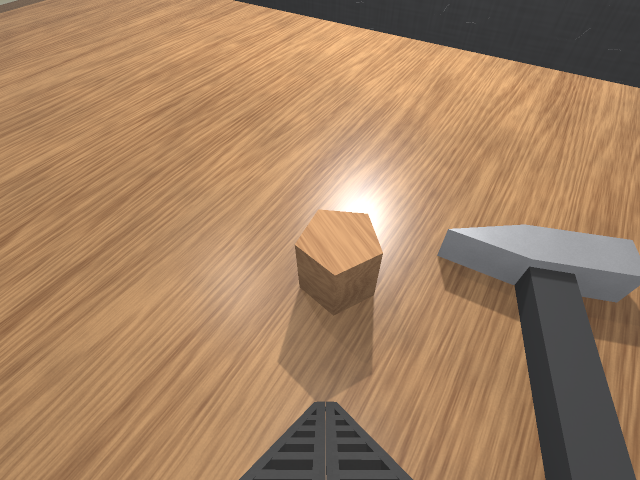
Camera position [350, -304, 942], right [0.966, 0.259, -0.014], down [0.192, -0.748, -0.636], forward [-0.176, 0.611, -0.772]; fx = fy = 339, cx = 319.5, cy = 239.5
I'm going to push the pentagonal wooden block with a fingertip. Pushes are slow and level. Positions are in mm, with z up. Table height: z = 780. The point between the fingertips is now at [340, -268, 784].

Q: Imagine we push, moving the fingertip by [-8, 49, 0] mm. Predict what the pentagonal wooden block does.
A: It slides along with almost no turn.

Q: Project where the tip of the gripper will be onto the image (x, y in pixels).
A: [333, 302]

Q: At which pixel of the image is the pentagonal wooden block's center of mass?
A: [338, 261]

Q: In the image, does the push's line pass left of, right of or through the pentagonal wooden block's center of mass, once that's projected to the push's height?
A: Through it
